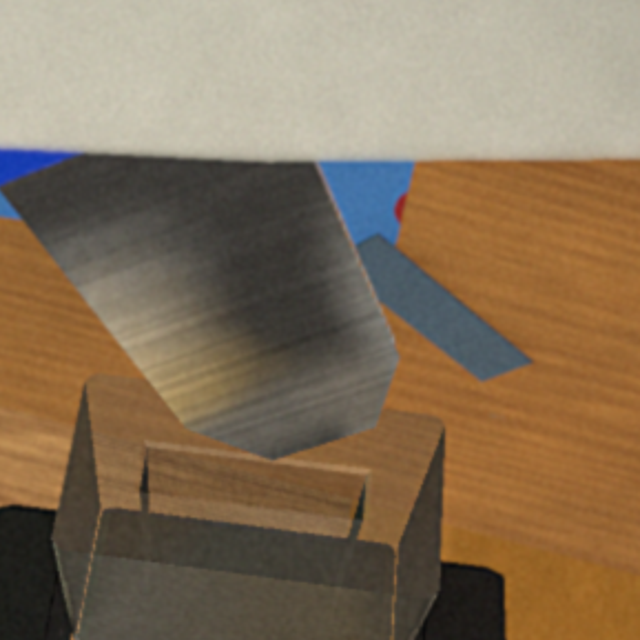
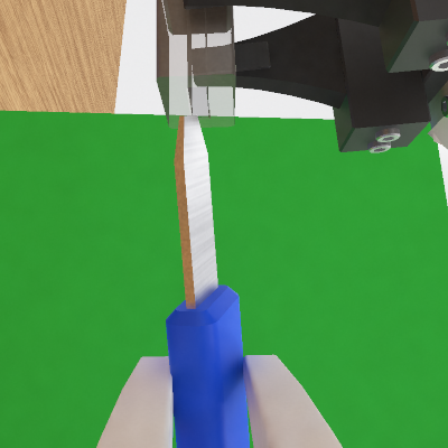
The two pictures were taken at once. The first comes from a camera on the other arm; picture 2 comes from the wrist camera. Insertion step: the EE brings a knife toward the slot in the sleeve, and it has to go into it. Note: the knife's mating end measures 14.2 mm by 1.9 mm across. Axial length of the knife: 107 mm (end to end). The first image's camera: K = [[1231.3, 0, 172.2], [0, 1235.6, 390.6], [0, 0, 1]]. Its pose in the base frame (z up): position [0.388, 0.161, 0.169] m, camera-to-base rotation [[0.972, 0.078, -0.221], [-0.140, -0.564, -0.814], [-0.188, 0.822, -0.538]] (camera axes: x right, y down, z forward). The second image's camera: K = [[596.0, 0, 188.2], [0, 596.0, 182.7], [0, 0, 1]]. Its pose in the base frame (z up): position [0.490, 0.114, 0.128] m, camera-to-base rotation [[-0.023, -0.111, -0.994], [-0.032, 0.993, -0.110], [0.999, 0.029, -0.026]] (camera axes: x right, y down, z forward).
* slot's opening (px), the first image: [253, 480]
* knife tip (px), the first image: [321, 438]
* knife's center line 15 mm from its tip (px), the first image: [253, 323]
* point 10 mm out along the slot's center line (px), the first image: [262, 410]
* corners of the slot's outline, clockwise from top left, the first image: [146, 444], [367, 472], [364, 517], [139, 487]
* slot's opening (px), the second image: [198, 104]
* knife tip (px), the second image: [188, 115]
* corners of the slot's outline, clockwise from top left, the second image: [187, 88], [206, 87], [208, 118], [192, 119]
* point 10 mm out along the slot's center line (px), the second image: [199, 152]
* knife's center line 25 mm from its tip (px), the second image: [198, 245]
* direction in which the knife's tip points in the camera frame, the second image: [-0.08, -0.99, -0.11]
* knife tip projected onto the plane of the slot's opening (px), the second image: [188, 96]
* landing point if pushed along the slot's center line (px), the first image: [316, 464]
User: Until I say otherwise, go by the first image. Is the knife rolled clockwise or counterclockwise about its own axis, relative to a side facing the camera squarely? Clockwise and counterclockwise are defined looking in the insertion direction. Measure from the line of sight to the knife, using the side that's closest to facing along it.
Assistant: clockwise
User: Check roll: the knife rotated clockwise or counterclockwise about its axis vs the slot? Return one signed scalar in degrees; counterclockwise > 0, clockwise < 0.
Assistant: 17
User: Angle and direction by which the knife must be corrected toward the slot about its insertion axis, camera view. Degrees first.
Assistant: 17° clockwise
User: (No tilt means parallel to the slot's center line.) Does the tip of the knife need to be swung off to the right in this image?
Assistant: No.
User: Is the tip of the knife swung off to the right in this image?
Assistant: Yes.
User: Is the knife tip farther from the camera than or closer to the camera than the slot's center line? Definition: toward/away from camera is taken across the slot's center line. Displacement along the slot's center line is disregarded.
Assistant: farther
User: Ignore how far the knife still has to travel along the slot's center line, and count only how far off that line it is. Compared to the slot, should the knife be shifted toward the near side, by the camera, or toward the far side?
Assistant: Toward the near side, 2 mm.
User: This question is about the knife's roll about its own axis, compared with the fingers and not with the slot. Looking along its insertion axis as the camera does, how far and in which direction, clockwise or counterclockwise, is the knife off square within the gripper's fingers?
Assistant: It's 20° counterclockwise off square in the fingers.
